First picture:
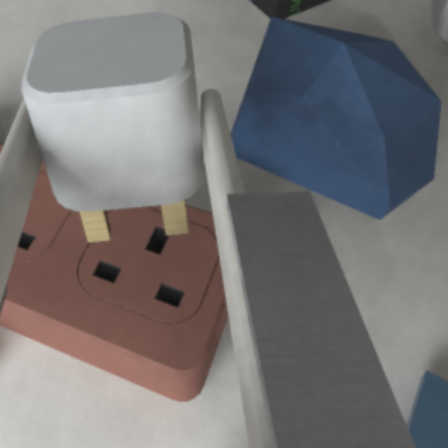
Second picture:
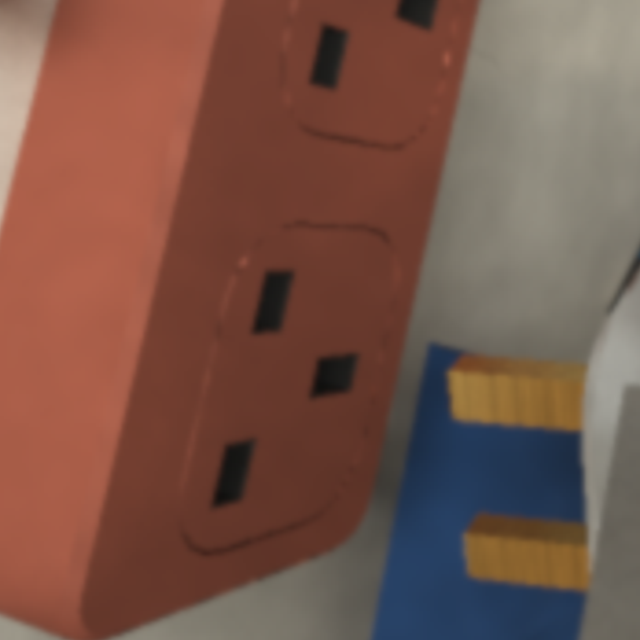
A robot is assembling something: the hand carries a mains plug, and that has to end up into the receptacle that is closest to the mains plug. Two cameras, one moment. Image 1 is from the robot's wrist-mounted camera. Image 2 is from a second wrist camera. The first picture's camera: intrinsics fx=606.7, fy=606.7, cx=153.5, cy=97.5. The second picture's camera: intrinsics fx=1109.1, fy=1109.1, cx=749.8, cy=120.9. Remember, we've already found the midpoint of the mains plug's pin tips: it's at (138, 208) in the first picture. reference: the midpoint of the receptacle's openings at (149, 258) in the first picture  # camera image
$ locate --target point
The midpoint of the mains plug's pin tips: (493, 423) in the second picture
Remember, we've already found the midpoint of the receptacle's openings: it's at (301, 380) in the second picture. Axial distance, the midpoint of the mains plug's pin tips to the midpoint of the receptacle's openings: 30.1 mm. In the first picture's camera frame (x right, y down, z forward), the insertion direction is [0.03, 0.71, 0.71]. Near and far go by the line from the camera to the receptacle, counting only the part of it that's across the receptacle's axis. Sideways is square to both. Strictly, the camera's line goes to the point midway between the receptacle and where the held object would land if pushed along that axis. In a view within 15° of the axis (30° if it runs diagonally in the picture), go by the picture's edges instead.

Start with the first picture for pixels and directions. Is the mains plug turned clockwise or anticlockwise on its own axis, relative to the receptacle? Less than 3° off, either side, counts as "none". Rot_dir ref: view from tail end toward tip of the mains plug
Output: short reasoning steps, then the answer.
Across its tip, its midline runs from (91, 212) to (186, 204)
Matched to the receptacle, that would run from (96, 198) to (183, 219)
So it's rolled about 24° anticlockwise
So: anticlockwise
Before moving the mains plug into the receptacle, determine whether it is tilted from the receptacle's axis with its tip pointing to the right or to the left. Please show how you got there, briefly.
Tip at (138, 208)
50 mm back along its center line: (111, 68)
If it were straight, that would be at (127, 86)
The difference has a component of 15.6 px to the left
At about 4.15 px/mm, that's 15.6 / 4.15 = 3.8 mm
Its tail end leans asin(3.8 / 50) = 4° that way, so its tip points to the right
So: right
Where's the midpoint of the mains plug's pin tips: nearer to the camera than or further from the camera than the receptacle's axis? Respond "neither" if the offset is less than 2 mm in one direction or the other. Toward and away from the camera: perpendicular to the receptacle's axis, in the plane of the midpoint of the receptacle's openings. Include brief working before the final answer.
The first picture: tip at (138, 208), receptacle at (149, 258)
The second picture: tip at (493, 423), receptacle at (301, 380)
Let g be the gap along the axis, d the offset away from the first picture's camera, and s the offset to the right in the first picture
s ≈ -2.0 mm
In the first picture it looks 14.5 mm out along the axis: 0.5 g + 0.86 d + 0.01 s = 14.5
In the second picture it looks 23.9 mm out along the axis: 0.83 g + 0.42 d + 0.37 s = 23.9
Solving: g = 30.0 mm, d = -0.5 mm
So: neither
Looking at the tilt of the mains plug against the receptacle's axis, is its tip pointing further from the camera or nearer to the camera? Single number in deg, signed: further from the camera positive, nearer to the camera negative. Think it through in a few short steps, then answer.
Tip at (138, 208)
50 mm back along its center line: (111, 68)
If it were straight, that would be at (127, 86)
The difference has a component of 22.1 px further from the camera
At about 2.82 px/mm, that's 22.1 / 2.82 = 7.8 mm
Its tail end leans asin(7.8 / 50) = 9° that way, so its tip points nearer to the camera
So: -9
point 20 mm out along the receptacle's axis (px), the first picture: (146, 225)
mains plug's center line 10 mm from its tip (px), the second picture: (568, 430)
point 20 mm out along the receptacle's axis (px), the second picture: (428, 414)
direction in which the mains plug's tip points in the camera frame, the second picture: [-0.99, -0.04, 0.16]
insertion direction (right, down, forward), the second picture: [-0.95, -0.17, 0.27]
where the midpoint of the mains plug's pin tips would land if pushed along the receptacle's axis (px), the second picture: (296, 370)
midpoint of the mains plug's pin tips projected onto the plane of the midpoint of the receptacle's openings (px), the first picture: (143, 261)
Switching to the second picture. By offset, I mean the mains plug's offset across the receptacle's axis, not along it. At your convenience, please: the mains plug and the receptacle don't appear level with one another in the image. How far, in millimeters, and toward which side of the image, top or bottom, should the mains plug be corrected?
Toward the bottom, 1.0 mm
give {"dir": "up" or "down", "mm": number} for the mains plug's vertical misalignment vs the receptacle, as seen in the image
{"dir": "up", "mm": 1.0}
